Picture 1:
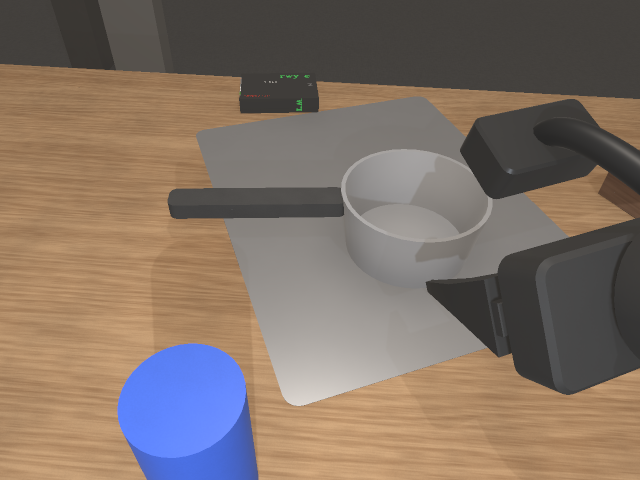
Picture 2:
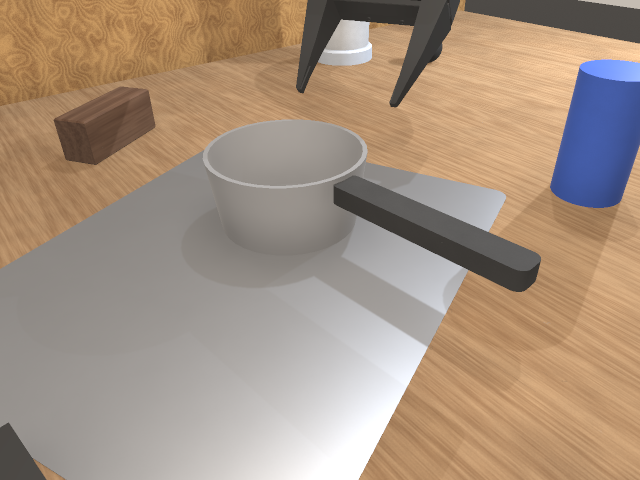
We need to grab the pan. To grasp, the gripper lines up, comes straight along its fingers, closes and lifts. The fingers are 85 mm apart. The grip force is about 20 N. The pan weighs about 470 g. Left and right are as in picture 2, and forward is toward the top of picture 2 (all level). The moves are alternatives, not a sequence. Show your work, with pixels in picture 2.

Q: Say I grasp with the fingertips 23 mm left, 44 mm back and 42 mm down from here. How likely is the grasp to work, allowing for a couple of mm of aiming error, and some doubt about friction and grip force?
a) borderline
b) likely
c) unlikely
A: Open fingertips: (276, 154) and (364, 173)
Their height above the table: 26 mm
Way in: clear.
The fingers overlap it by 12 mm from their tips.
They only catch its edge, so the first finger pushes it aside.
Answer: c

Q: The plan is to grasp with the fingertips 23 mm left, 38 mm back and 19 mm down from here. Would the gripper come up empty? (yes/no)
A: Open fingertips: (276, 127) and (365, 144)
Their height above the table: 49 mm
Way in: clear.
The fingers overlap it by 7 mm from their tips.
They only catch its edge, so the first finger pushes it aside.
Answer: yes
